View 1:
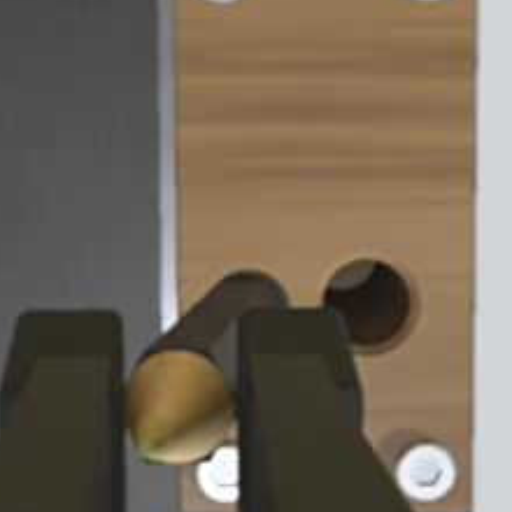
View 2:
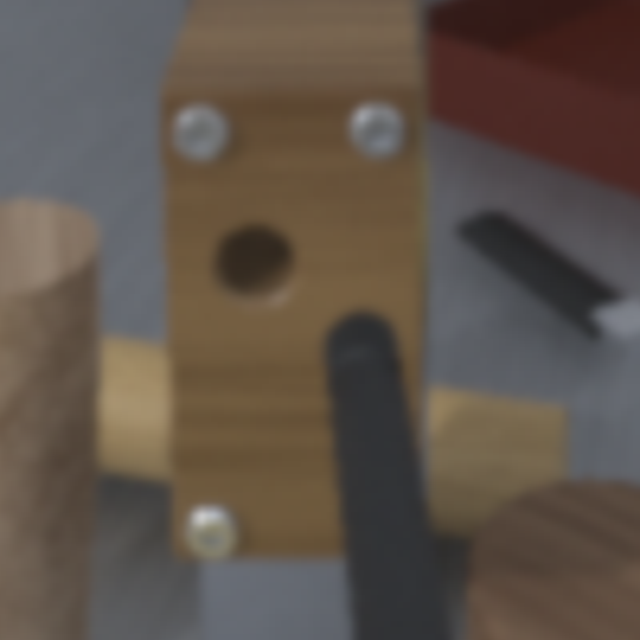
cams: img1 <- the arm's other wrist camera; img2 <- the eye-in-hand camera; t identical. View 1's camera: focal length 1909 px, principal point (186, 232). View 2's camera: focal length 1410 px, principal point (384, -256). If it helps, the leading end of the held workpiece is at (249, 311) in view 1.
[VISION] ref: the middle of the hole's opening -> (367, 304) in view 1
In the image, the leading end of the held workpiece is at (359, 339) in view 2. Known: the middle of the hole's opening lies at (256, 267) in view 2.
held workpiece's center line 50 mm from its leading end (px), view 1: (204, 371)
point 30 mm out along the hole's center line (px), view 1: (393, 354)
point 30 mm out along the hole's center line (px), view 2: (234, 407)
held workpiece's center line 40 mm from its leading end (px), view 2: (397, 604)
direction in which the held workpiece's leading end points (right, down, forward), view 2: [-0.11, -0.22, 0.97]
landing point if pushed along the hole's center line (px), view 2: (360, 277)
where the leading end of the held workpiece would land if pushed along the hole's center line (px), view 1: (246, 290)
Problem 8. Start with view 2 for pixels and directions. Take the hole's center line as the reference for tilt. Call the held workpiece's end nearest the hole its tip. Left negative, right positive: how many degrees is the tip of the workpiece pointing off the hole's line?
-5.9°
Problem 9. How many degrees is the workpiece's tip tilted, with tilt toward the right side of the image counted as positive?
-5.9°
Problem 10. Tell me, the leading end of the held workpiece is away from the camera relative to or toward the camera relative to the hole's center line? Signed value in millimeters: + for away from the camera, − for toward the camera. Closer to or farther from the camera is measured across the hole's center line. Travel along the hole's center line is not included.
+0.4
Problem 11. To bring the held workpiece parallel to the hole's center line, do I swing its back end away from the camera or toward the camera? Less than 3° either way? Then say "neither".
toward
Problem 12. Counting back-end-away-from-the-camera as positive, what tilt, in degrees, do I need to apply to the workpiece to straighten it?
-3.6 degrees
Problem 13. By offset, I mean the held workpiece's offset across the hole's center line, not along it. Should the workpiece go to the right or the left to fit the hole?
It should go to the left.
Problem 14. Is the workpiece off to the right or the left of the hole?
It's off to the right.
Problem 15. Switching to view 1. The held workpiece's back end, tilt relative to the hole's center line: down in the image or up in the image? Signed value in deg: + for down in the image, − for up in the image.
-4.1
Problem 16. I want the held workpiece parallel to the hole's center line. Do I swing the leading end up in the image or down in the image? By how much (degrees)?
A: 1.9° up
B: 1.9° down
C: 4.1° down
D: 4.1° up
D
